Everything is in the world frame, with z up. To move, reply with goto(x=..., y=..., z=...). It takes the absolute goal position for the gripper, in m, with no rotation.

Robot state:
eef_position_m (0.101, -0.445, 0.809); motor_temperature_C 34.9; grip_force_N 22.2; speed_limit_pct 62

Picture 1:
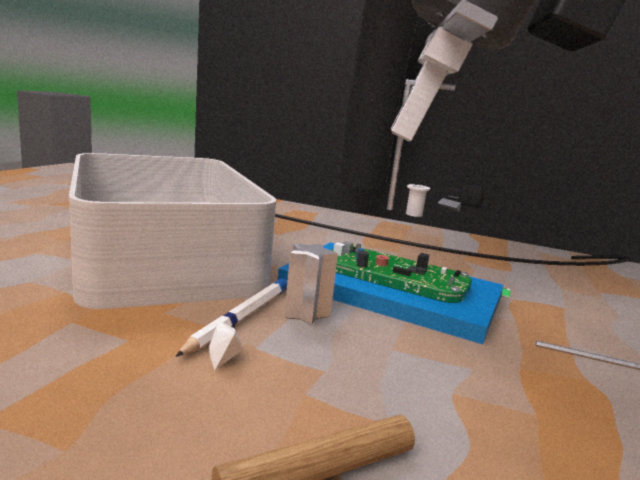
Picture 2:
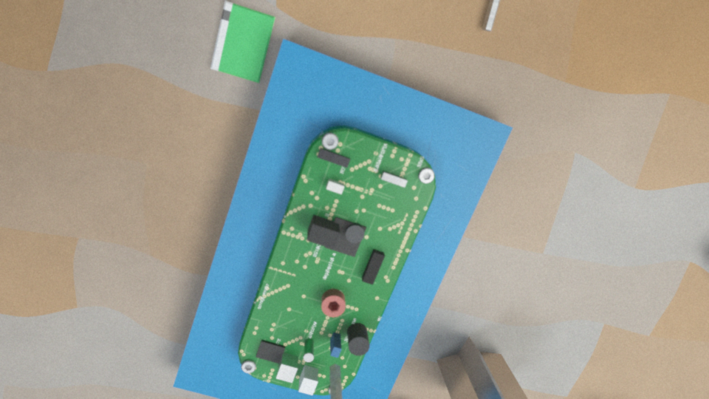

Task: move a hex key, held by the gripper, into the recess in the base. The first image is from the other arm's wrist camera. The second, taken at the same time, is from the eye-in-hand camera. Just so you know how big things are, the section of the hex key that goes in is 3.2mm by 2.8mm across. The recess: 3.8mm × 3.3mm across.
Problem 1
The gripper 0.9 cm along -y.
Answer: goto(x=0.101, y=-0.454, z=0.809)
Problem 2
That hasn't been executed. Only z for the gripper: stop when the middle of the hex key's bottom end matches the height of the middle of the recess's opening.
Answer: goto(x=0.101, y=-0.445, z=0.778)
